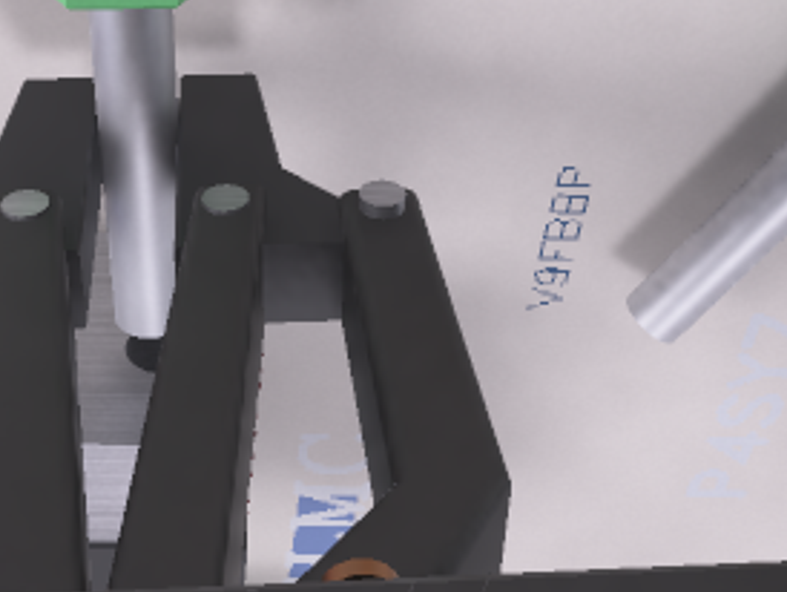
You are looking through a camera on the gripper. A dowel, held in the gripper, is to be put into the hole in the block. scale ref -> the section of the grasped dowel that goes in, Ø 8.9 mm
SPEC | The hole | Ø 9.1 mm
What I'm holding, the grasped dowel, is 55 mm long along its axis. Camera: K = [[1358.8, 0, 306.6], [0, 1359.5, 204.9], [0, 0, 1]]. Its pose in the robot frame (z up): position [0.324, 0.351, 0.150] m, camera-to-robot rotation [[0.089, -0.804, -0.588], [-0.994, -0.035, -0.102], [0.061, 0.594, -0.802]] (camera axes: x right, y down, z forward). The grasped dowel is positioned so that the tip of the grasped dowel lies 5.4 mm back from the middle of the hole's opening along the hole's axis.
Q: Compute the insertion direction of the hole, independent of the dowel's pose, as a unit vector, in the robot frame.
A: [-1.00, 0.00, 0.00]
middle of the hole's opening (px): (162, 348)
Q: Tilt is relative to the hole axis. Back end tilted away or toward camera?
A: away
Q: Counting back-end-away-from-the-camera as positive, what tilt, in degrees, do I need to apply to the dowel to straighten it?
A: -2.7 degrees
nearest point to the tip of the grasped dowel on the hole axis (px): (163, 315)
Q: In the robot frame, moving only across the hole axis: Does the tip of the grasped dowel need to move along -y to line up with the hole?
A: yes
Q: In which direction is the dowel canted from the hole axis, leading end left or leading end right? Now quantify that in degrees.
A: right, 4.5°
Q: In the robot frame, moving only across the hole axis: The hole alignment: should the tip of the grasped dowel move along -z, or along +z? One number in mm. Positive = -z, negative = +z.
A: 0.0
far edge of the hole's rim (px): (162, 324)
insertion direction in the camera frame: [-0.09, 0.80, 0.59]
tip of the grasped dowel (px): (151, 314)
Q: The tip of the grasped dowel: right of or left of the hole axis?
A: left
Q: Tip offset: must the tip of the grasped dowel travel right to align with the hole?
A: yes
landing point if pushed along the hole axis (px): (150, 347)
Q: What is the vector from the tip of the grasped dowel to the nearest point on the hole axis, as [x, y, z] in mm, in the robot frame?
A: [0.0, -1.4, 0.0]
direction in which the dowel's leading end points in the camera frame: [-0.01, 0.83, 0.56]
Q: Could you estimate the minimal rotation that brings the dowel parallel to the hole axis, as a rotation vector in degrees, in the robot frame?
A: [0, -3, -4]
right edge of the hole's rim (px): (198, 349)
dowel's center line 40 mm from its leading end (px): (130, 15)
